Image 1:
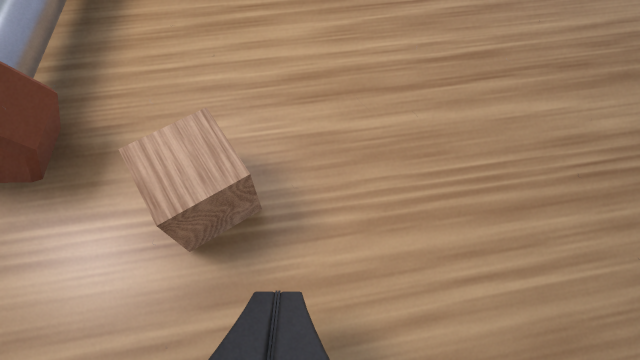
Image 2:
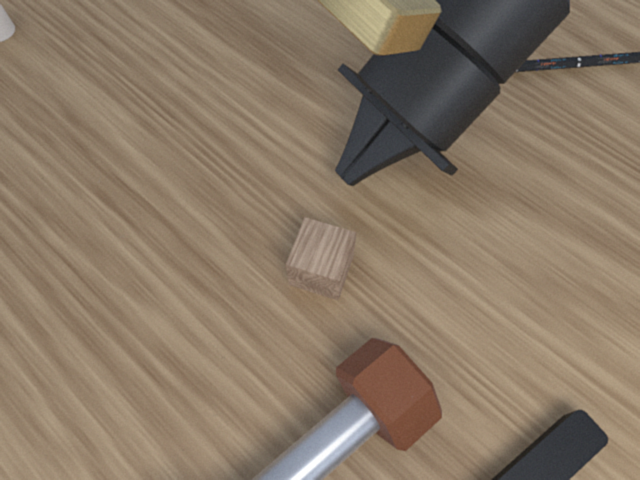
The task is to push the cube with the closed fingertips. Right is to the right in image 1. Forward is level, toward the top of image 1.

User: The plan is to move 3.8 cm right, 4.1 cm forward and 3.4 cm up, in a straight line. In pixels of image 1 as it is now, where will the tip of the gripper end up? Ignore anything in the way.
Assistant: [407, 137]

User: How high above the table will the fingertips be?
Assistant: 6.0 cm

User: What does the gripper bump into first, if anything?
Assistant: Nothing

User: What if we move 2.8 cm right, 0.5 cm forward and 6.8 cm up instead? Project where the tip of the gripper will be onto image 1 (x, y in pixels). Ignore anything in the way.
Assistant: [427, 212]
